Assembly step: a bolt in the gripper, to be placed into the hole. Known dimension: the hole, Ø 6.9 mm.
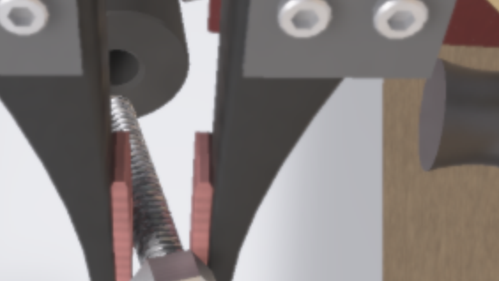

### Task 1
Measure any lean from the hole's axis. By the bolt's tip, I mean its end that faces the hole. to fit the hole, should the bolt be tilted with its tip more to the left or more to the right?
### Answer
right

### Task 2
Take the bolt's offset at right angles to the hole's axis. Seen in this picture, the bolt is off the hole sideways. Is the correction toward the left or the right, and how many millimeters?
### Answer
Toward the right, 1.2 mm

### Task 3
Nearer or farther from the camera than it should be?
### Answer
nearer

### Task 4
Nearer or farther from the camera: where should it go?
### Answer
farther
